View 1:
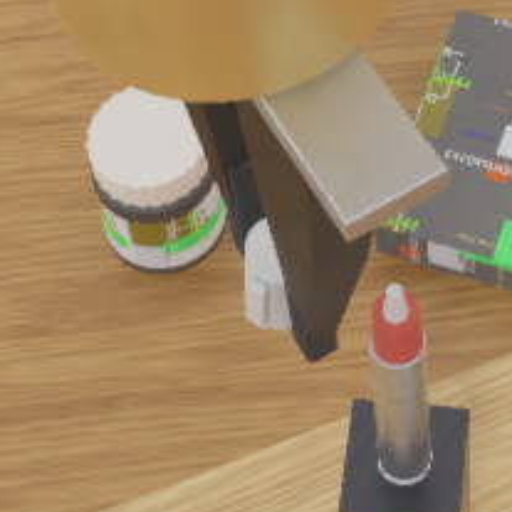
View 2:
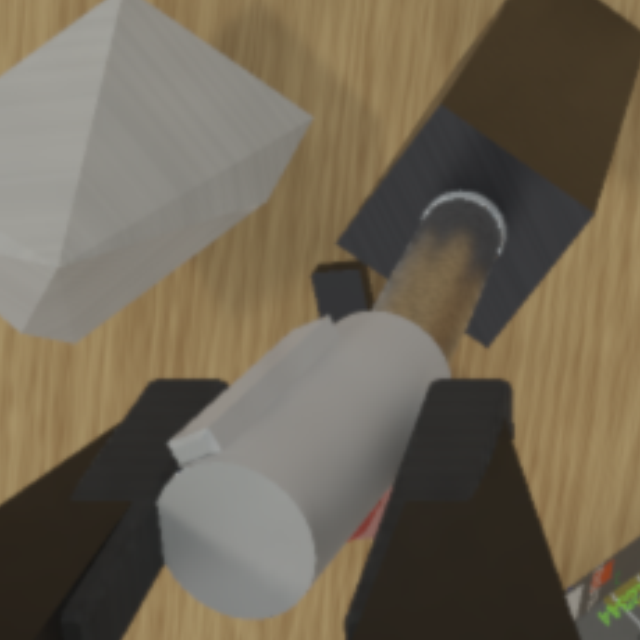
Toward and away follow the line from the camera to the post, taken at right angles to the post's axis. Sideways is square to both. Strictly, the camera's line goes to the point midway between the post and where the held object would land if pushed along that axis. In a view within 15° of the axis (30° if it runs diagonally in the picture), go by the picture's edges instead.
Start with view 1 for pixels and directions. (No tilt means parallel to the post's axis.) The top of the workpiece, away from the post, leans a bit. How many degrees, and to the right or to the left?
4° to the right
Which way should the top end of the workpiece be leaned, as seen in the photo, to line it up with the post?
Left
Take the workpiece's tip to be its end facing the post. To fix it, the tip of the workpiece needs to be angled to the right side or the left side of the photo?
It needs to be angled to the right side.
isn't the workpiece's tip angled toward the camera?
no
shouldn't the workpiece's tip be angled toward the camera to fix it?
yes
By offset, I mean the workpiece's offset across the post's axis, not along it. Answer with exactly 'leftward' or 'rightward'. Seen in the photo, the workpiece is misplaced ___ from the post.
leftward
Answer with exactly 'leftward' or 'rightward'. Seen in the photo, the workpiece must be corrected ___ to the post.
rightward
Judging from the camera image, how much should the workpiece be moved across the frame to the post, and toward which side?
25.7 mm toward the right
